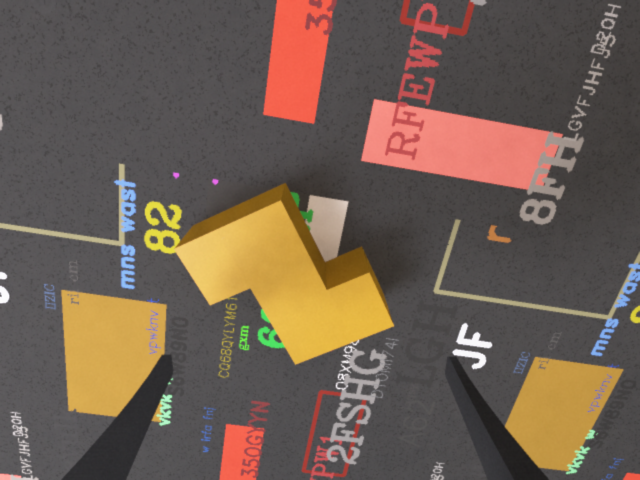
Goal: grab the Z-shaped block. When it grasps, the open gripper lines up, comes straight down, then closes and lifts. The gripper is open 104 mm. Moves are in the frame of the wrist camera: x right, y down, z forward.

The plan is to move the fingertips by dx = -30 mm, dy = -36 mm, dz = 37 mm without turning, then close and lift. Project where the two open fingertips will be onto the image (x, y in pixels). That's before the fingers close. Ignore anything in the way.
(135, 261) and (358, 264)

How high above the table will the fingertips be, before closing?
11 mm

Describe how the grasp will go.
A finger hits the Z-shaped block on the way in.

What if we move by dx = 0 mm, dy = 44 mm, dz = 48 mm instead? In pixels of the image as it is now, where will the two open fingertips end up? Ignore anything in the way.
(206, 423) and (416, 424)

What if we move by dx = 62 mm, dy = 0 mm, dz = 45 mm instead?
(332, 335) and (544, 336)

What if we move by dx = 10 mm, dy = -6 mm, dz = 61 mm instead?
(232, 315) and (429, 317)

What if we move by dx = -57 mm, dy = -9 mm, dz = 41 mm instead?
(84, 317) and (302, 319)

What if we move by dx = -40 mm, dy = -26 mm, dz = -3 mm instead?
(62, 295) and (342, 298)

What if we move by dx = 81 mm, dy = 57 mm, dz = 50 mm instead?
(370, 446) and (576, 447)
